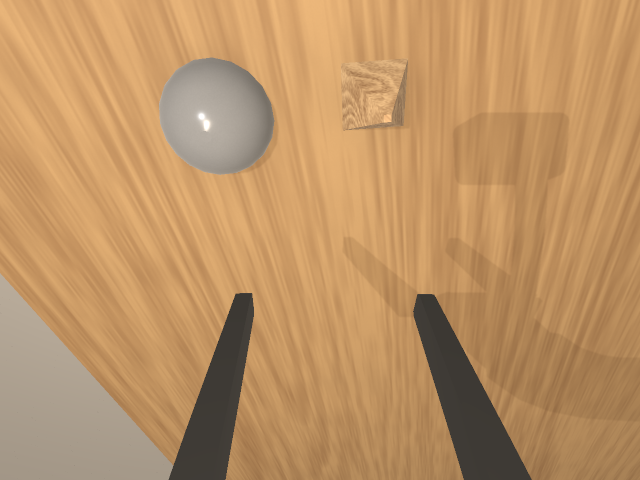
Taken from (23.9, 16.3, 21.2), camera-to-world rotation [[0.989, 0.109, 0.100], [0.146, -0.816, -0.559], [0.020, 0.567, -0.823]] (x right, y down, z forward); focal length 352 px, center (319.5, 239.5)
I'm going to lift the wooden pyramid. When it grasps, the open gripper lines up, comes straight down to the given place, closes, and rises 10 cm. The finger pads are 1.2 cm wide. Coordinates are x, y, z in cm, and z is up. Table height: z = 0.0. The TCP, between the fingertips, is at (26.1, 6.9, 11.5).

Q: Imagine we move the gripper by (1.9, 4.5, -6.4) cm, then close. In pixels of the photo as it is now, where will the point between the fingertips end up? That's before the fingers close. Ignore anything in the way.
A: (384, 137)

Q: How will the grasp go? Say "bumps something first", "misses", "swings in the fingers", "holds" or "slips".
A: misses

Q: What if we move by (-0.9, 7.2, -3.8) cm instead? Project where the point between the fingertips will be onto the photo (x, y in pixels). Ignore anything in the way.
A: (339, 77)

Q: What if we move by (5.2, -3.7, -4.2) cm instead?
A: (411, 304)

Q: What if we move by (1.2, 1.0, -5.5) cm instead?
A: (356, 211)

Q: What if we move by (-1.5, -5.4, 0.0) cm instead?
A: (283, 382)
